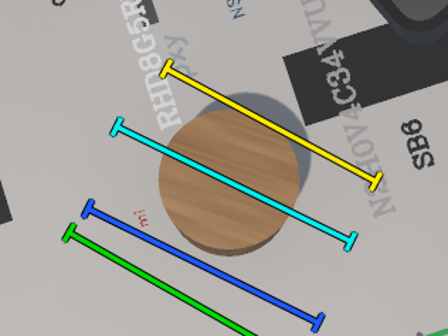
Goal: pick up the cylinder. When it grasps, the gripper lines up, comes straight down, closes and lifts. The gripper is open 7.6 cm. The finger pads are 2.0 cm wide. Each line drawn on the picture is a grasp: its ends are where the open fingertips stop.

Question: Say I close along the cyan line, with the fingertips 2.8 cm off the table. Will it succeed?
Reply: Yes
